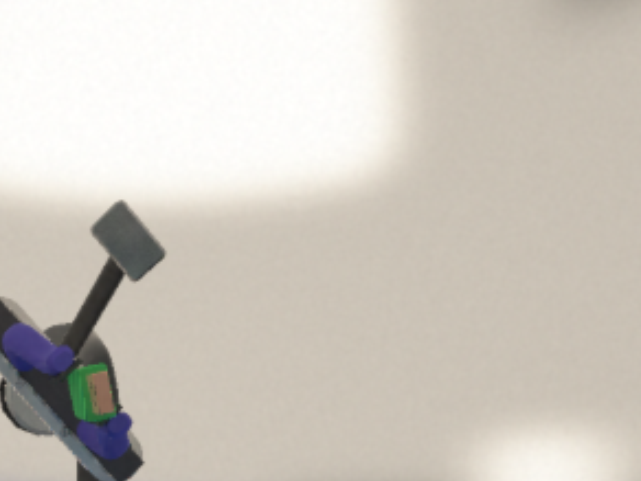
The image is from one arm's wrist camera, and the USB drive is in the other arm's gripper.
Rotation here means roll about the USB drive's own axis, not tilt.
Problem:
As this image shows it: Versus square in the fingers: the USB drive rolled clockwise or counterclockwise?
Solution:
clockwise

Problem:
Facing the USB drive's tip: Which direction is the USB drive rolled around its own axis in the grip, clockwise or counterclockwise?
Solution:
clockwise

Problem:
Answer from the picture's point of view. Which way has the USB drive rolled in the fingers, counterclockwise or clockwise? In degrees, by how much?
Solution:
30.2° clockwise
